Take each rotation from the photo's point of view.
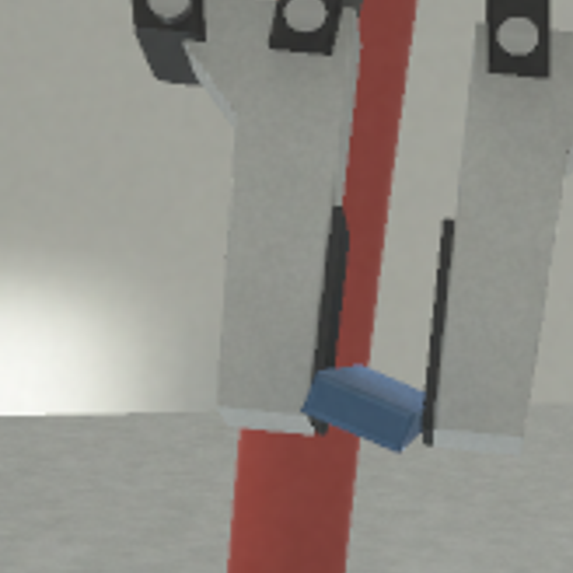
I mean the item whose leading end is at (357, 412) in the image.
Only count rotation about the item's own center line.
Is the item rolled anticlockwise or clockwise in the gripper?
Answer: clockwise
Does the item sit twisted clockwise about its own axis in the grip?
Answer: yes
